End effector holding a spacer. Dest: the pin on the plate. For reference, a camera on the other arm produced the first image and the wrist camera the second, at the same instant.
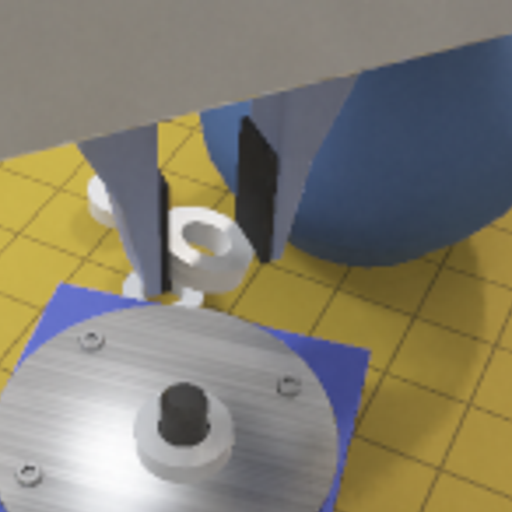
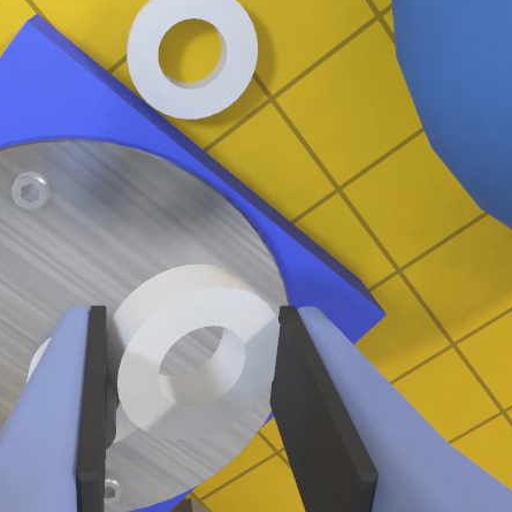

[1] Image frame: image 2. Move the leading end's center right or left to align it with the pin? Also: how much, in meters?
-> 0.0144 m left
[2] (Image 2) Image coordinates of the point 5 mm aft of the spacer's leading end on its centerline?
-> x=198, y=360
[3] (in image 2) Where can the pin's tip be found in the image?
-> x=83, y=438
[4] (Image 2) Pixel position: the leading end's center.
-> x=182, y=338
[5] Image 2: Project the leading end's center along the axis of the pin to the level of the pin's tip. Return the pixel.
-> x=175, y=296
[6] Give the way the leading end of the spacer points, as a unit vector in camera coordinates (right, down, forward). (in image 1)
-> [-0.30, 0.70, 0.65]
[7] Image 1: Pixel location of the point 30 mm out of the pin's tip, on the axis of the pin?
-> x=184, y=296
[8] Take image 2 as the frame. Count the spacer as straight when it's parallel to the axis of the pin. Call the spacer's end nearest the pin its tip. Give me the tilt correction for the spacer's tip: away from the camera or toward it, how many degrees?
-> Away from the camera, 2°
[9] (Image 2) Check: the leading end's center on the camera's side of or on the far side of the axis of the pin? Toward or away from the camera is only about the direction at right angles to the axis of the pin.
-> camera's side
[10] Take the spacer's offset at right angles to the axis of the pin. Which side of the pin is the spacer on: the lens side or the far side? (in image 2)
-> the lens side
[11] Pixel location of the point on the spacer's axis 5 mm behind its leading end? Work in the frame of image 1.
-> x=204, y=243
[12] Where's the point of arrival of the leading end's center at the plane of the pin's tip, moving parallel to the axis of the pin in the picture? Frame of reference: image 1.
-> x=196, y=297
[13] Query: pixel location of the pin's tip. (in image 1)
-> x=183, y=395
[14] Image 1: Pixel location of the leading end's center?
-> x=197, y=260
